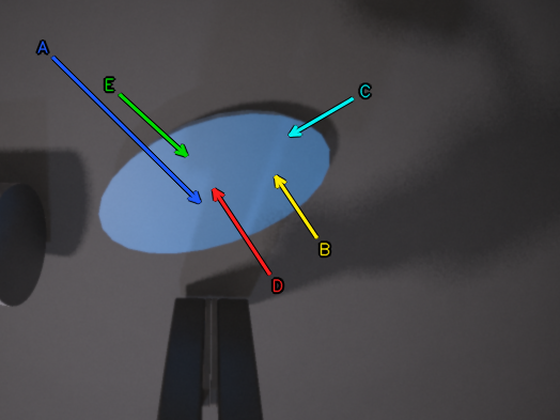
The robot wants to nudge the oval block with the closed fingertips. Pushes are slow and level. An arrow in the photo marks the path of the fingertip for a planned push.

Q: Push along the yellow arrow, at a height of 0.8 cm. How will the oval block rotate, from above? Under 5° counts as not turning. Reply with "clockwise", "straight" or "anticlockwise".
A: anticlockwise
